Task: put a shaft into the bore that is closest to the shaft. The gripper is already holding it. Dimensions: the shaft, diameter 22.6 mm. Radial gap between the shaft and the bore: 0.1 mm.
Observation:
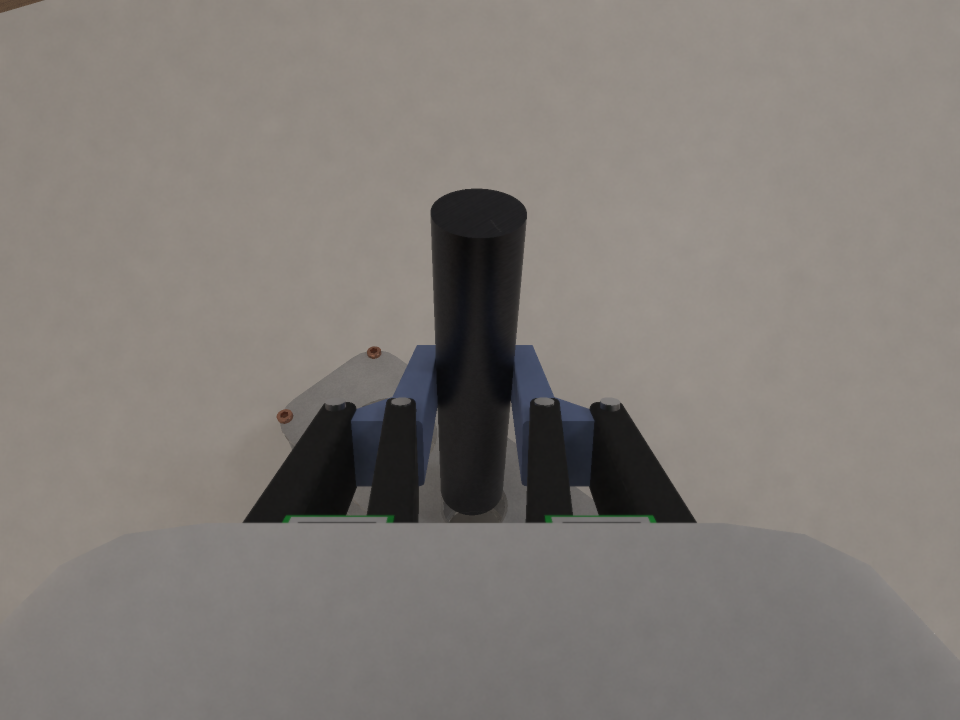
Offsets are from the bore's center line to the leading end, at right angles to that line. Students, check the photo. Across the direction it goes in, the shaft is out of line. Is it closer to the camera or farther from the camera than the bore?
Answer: Farther
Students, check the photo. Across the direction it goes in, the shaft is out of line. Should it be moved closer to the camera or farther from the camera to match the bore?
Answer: Closer
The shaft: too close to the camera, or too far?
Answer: Too far
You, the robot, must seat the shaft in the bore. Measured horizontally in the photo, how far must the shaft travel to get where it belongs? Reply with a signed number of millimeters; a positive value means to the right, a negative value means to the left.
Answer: +0.7 mm
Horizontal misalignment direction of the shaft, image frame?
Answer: left
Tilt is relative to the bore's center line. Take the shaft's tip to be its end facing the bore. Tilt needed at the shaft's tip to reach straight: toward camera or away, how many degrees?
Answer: Away, 4°
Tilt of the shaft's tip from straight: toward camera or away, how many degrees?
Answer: Toward, 4°
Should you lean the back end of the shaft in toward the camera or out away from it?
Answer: toward
